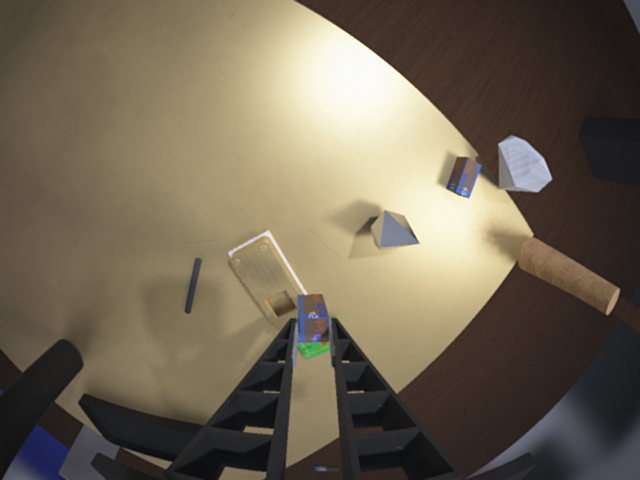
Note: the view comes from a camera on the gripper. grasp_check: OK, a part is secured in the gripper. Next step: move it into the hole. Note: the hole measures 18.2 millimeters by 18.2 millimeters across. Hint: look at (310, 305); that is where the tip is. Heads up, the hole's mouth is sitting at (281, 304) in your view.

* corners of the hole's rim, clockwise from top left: (265, 300), (285, 291), (296, 308), (277, 317)
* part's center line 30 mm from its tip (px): (314, 330)
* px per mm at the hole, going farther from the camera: 1.1
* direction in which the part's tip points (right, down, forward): [-0.09, -0.21, 0.97]
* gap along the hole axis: 33.4 mm
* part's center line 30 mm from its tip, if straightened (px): (314, 333)
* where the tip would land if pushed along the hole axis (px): (306, 282)
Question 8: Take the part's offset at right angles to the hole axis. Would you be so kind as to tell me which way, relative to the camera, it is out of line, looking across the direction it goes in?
Toward the camera
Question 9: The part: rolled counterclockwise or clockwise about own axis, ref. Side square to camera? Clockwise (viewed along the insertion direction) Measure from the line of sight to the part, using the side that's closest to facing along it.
clockwise
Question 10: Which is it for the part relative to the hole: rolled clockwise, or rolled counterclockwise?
clockwise
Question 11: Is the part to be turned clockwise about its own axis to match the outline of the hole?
no
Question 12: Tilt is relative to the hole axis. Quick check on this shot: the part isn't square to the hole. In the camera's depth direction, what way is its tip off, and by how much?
Away from the camera, 5°
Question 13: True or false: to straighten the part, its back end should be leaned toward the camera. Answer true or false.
false
